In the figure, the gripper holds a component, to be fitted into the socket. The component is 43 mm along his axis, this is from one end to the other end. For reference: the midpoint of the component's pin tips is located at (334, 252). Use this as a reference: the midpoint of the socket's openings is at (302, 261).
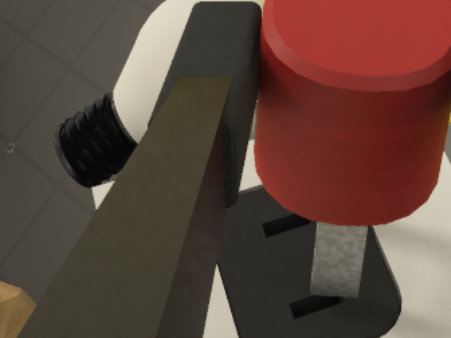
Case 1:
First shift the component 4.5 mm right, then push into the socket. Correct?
Not yet. That move goes the wrong way. Swing the component's back end 6° left and 6° toward the camera, pivoting on its tip. Twist it 20° counterclockwise, as seen from its back end. Move the component 4.5 mm left. Then push it straight in.
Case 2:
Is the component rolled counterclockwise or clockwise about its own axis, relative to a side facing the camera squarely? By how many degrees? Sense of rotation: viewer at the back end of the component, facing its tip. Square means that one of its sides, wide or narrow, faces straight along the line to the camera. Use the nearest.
Counterclockwise, 5°
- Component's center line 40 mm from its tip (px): (361, 31)
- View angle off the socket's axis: 32°
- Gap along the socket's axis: 1.1 mm
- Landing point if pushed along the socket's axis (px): (334, 257)
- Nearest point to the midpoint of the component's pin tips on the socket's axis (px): (301, 257)
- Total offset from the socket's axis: 4.5 mm
